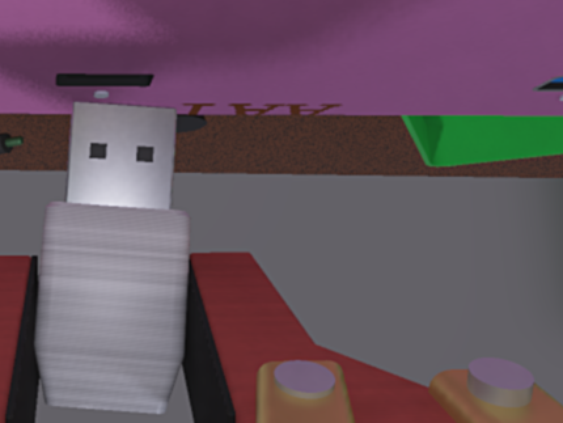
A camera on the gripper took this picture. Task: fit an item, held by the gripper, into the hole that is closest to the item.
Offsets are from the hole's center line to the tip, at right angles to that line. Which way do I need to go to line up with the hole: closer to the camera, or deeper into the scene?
Deeper into the scene.
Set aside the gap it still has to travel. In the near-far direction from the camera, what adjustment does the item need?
Move it farther from the camera.
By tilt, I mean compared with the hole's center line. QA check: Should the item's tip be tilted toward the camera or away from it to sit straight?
The tip should be tilted 4.1° away from the camera.
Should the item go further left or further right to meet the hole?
left
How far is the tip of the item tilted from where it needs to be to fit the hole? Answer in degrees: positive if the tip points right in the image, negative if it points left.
+5.1°
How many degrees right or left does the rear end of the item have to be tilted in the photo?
5.1° right.
